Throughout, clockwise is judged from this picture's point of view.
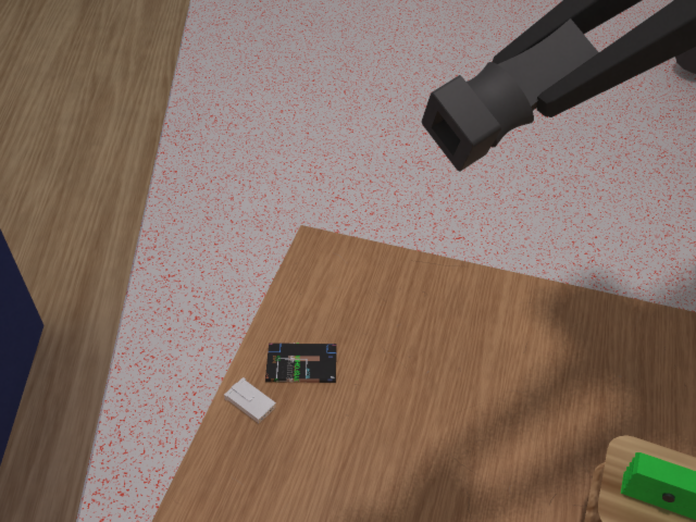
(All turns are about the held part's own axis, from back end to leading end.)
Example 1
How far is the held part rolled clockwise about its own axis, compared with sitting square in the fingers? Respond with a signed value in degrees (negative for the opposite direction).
+23

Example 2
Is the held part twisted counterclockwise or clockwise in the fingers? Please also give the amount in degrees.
clockwise, 23°
